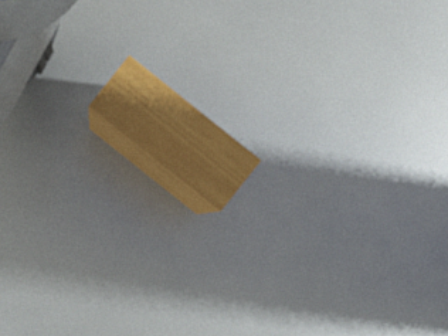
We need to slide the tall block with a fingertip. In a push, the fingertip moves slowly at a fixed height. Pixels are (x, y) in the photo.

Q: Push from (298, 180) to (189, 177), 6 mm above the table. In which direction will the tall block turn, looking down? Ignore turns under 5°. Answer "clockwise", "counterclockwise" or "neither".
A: clockwise
